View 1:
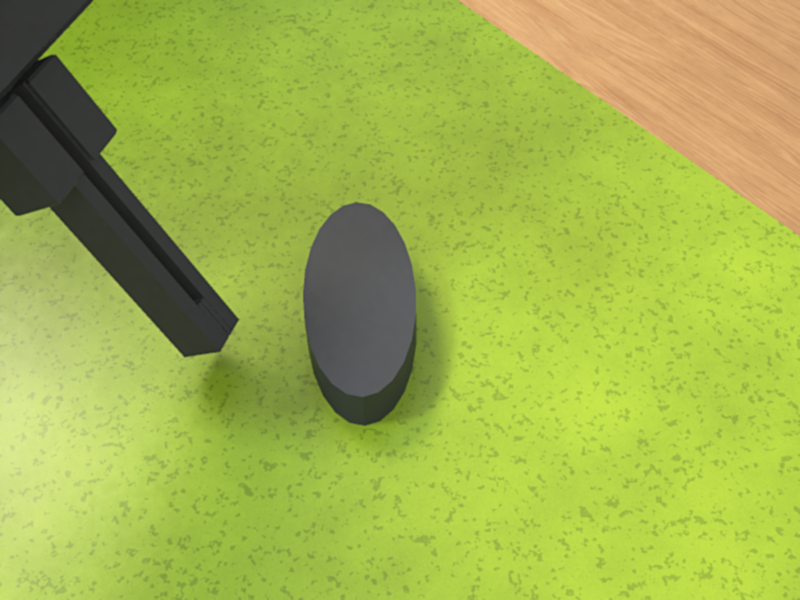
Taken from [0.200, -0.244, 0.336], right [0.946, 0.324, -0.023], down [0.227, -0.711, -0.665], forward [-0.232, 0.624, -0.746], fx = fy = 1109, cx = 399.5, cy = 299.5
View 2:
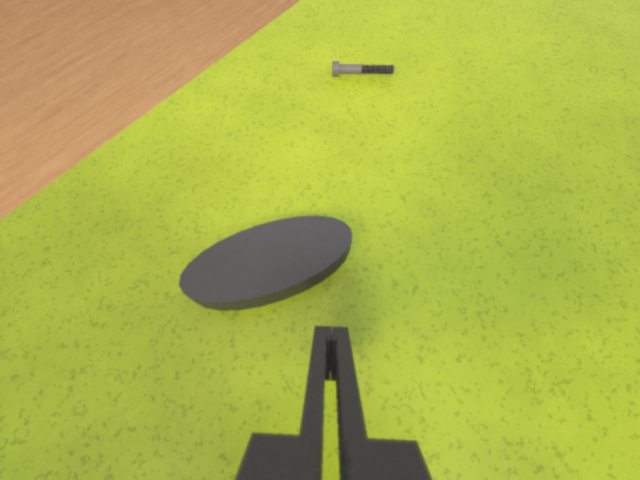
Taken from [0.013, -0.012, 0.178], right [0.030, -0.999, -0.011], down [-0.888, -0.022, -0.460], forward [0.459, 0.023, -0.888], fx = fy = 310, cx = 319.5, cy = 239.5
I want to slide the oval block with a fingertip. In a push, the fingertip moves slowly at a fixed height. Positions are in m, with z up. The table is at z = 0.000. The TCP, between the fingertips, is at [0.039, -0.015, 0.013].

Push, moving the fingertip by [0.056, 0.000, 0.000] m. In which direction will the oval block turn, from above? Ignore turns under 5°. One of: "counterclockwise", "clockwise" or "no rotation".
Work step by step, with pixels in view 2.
The push goes from [330, 344] to [331, 246].
In view 2, it goes mostly up.
The center of mass is at [271, 262].
The push's line passes right of the center of mass.
Pushing up, right of the center of mass, turns it counterclockwise.
Answer: counterclockwise

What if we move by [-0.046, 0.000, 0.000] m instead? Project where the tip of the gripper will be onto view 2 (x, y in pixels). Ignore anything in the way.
[329, 452]

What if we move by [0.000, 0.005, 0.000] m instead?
[321, 344]
